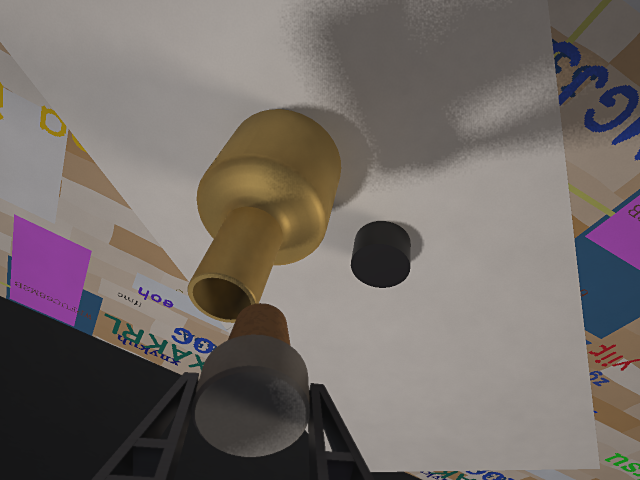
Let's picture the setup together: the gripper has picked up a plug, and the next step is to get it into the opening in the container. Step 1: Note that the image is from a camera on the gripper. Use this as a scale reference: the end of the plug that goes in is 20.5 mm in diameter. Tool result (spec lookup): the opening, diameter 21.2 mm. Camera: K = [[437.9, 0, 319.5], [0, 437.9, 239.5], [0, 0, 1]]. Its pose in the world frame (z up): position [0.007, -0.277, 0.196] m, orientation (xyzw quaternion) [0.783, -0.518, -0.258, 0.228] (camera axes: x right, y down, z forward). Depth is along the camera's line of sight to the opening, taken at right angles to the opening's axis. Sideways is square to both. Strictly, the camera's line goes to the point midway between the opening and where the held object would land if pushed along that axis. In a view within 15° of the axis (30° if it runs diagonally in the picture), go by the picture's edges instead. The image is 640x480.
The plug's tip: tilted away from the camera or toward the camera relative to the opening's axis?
Away
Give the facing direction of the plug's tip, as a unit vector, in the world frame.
[-0.35, 0.11, -0.93]
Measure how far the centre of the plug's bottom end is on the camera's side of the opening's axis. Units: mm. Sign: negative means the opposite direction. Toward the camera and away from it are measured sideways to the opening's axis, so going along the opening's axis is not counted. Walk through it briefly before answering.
Tip at (261, 325), opening at (221, 299)
Gap along the axis ≈ 10.7 mm
Pushed straight in, it lands at (269, 301)
Its miss has a component of 15.5 px toward the camera
Scale that way ≈ 1.85 px/mm
Offset = 15.5 / 1.85 = 8.4 mm
Answer: 8.4
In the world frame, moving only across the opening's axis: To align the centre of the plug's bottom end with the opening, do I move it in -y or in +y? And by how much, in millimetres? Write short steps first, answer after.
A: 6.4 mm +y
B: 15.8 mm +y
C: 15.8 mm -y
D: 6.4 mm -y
Move right ≈ -15.6 mm, along [-0.02, -1.00, 0.00]
Move away from the camera ≈ 8.4 mm, along [-1.00, 0.02, 0.00]
y: -15.6 × -1.0 + 8.4 × 0.02 = 15.8 mm
Answer: B
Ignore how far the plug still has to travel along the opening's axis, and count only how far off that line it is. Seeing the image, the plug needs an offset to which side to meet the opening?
The left
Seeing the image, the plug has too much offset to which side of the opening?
The right
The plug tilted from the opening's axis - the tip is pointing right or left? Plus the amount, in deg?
Left, 6°
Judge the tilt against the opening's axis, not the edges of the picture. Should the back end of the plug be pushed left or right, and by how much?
Left, 6°
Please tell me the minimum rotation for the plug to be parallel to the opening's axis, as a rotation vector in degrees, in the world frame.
[-6, -20, 0]
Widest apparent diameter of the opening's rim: 61 px
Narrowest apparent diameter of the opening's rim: 38 px
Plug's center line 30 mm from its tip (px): (254, 389)
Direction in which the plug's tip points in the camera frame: [-0.06, -0.38, 0.92]
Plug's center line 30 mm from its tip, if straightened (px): (231, 410)
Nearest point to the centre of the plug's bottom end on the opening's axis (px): (210, 322)
